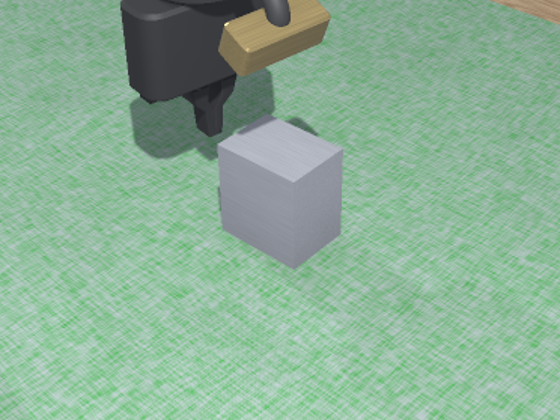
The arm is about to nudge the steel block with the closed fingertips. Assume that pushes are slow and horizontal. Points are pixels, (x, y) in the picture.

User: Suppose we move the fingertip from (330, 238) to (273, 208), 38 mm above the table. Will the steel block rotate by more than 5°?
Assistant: Yes.
